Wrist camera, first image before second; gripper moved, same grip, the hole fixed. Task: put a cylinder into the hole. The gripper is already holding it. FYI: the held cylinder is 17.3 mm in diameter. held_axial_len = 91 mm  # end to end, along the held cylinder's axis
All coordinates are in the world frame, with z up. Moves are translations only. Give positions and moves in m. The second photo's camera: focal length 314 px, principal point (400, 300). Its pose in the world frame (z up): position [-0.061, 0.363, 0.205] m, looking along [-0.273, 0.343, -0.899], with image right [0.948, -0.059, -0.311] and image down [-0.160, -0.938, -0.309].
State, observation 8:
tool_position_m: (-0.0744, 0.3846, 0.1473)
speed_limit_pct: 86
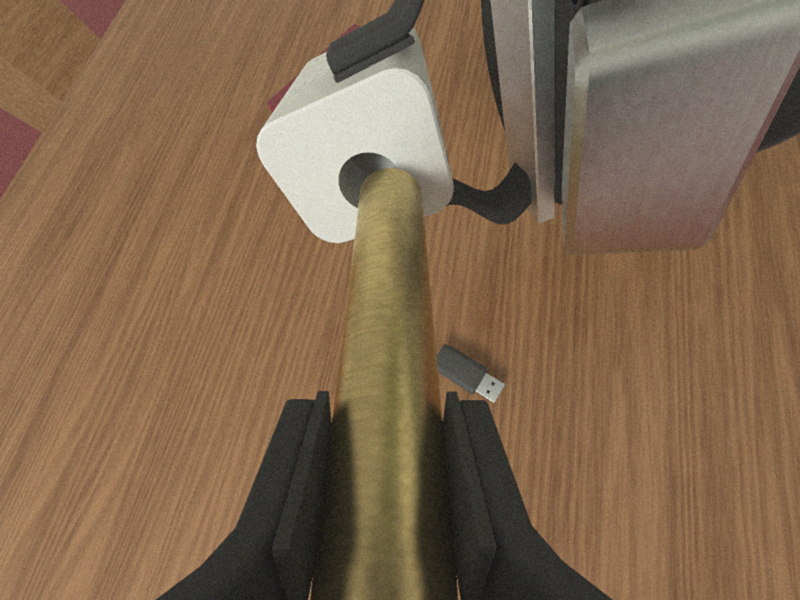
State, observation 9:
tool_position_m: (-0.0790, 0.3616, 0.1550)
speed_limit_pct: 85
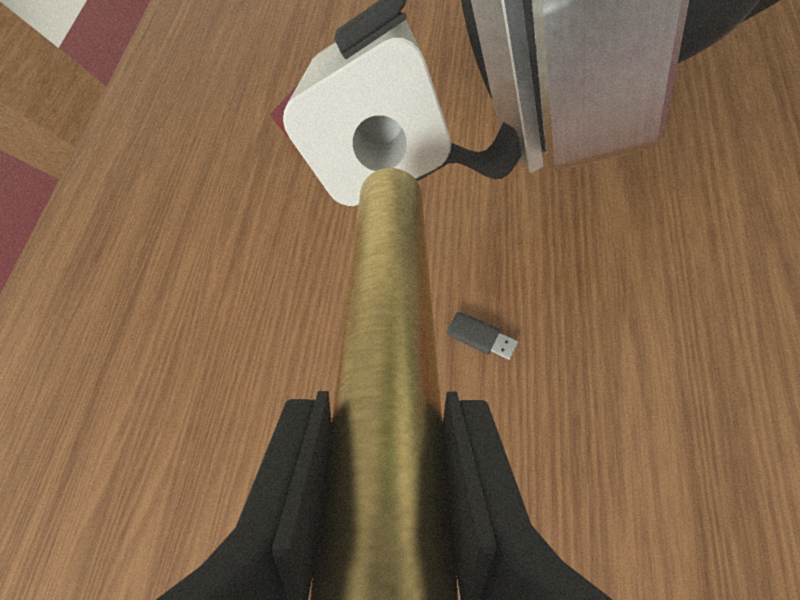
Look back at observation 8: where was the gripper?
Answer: (-0.0744, 0.3846, 0.1473)

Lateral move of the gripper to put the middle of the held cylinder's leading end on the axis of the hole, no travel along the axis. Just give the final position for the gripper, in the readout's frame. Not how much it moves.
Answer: (-0.0802, 0.3631, 0.1592)

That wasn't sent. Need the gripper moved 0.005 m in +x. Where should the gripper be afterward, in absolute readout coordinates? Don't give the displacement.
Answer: (-0.0740, 0.3616, 0.1550)
